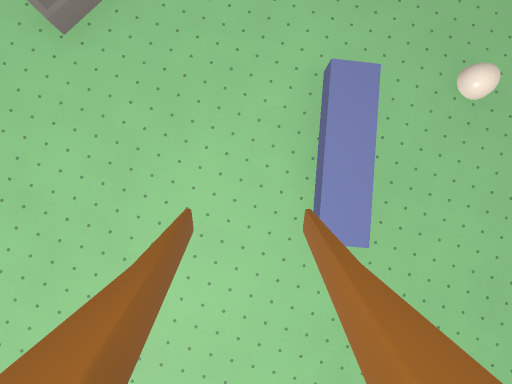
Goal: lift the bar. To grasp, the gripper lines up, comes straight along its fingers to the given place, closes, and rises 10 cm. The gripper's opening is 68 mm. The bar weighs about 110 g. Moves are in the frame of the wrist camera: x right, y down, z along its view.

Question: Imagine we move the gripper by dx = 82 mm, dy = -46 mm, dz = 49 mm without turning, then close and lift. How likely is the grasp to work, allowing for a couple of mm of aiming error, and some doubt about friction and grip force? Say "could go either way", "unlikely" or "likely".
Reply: likely

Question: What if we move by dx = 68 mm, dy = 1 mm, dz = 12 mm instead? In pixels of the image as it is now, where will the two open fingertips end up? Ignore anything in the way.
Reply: (301, 217) and (400, 217)

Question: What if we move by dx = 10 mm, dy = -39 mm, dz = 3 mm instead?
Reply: (209, 156) and (317, 157)

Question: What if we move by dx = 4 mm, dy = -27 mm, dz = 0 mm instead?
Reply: (198, 175) and (309, 175)

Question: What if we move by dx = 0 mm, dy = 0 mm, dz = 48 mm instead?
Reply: (210, 211) and (290, 211)
